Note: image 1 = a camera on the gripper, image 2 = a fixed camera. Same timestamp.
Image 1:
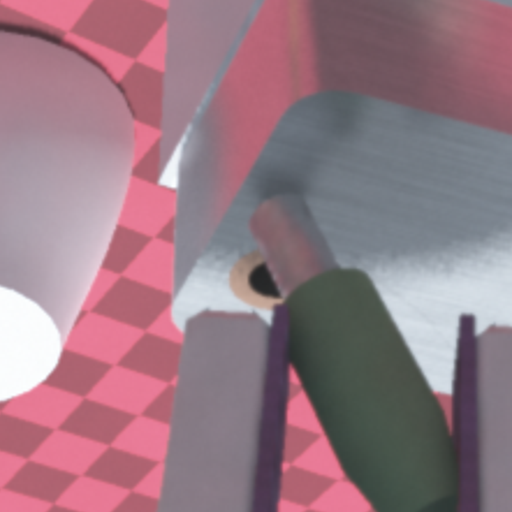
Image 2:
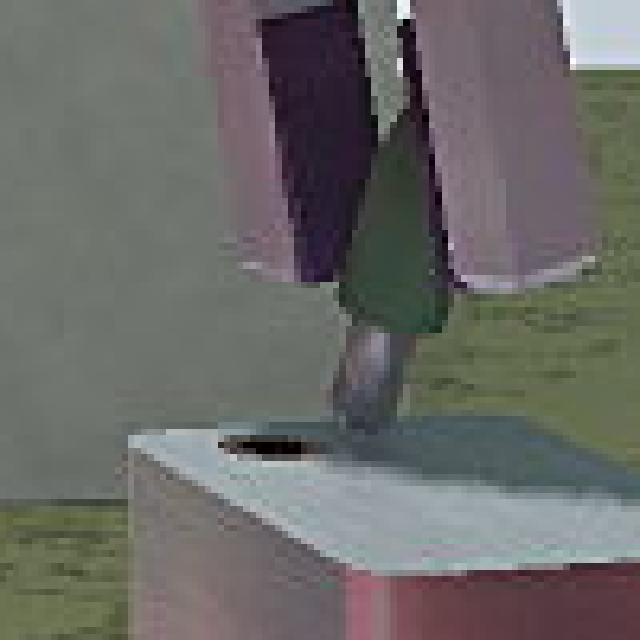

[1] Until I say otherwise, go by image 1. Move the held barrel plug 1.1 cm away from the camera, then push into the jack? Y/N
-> No. Swing the held barrel plug's tail end 21° left, pivoting on its leading end. Then make that move, and slide it straight in.
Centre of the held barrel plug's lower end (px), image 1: (274, 209)
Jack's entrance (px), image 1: (278, 278)
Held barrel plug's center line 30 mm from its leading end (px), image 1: (426, 504)
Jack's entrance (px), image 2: (273, 447)
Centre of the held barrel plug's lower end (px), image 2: (358, 419)
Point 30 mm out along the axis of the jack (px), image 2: (267, 96)
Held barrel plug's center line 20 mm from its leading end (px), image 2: (416, 216)
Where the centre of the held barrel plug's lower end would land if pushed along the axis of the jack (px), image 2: (358, 428)
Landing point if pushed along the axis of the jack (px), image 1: (273, 201)
